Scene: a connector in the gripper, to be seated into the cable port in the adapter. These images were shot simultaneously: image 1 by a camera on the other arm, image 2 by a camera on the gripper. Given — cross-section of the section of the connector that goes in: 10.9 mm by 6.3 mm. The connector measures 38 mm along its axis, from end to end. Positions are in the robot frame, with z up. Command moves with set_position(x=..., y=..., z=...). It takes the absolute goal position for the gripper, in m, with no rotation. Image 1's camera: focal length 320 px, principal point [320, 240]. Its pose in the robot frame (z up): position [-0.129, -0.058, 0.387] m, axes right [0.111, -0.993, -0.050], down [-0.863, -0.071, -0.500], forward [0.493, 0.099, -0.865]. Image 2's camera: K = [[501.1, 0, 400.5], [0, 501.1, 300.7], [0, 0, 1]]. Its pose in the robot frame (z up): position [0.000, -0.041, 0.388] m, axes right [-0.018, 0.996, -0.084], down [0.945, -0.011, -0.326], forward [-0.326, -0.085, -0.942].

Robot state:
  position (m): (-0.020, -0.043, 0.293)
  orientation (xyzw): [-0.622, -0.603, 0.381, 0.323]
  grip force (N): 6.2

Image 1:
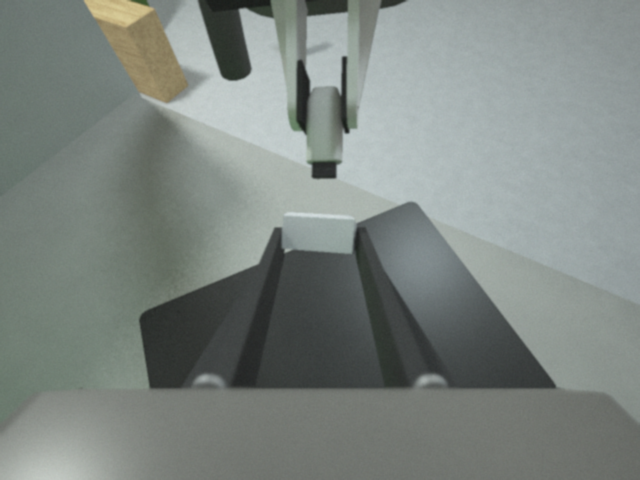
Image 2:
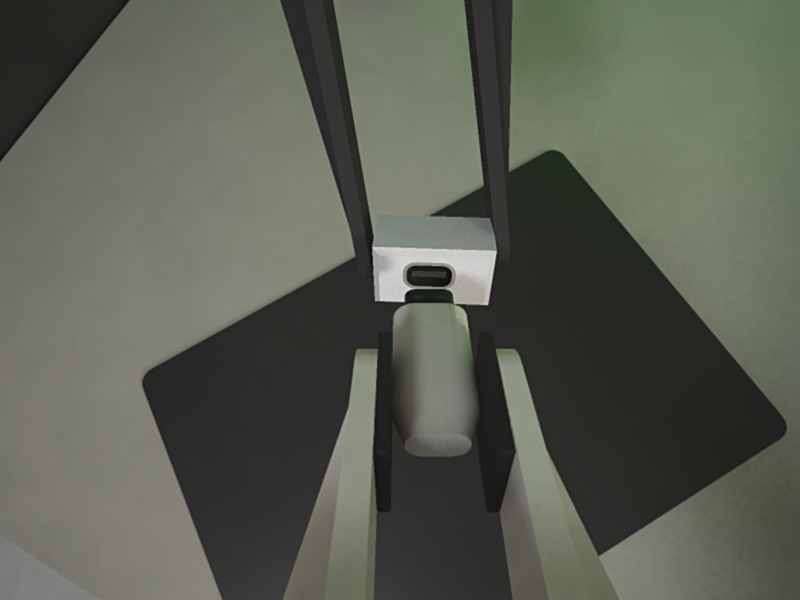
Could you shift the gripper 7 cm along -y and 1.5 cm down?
set_position(x=-0.020, y=-0.113, z=0.278)
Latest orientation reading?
[-0.622, -0.603, 0.381, 0.323]
